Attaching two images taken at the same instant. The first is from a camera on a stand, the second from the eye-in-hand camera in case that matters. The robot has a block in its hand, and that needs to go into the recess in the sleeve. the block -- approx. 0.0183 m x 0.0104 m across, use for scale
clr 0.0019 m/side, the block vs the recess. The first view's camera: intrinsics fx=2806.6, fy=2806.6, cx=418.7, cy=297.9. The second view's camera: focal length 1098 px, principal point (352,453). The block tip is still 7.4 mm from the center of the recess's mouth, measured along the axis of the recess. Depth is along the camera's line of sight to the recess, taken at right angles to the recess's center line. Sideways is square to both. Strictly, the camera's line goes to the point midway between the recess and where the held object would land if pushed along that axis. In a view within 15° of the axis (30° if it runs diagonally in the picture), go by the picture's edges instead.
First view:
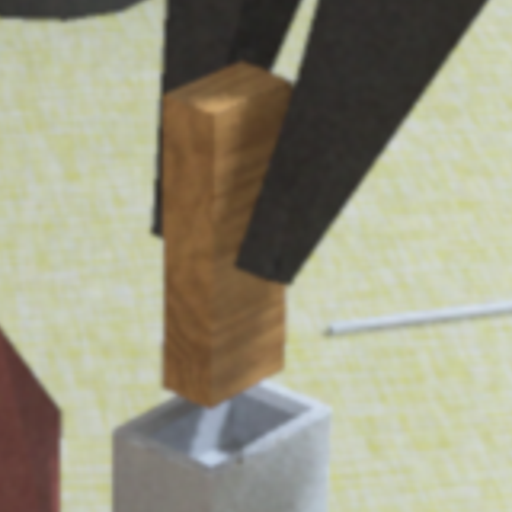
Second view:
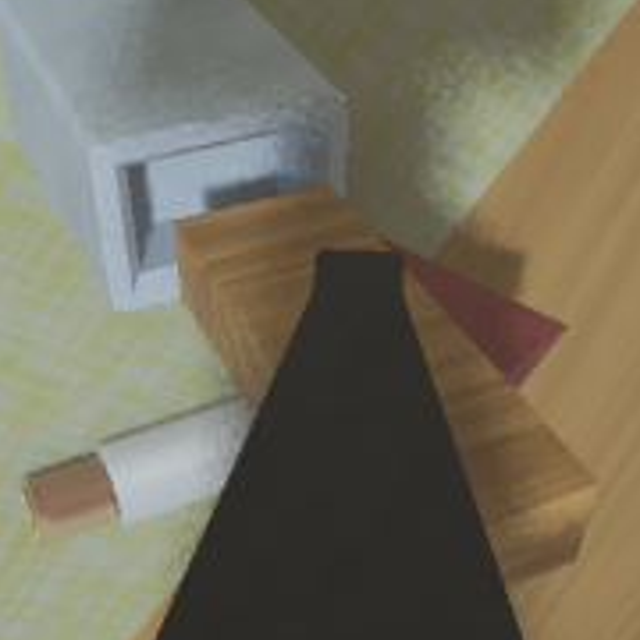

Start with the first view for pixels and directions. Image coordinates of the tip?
(224,378)
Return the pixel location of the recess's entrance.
(222,418)
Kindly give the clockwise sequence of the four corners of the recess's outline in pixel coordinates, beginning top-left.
(144,429), (234,380), (299,408), (210,458)
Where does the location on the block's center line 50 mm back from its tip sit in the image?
(228,94)
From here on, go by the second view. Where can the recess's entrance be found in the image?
(229,207)
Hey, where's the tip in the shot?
(254,240)
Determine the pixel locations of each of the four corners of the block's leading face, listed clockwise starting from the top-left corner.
(172,219), (328,182), (326,259), (180,298)
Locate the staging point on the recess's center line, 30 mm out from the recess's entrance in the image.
(344,359)
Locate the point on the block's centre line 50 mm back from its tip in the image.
(490,549)
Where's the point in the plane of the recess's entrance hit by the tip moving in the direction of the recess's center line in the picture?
(228,207)
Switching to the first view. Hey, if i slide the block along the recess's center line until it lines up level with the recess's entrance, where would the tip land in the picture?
(223,418)
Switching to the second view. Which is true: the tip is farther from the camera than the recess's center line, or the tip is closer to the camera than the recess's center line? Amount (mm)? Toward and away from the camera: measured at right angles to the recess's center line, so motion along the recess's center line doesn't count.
0 mm
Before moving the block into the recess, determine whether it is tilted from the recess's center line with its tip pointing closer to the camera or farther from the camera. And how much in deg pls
0°
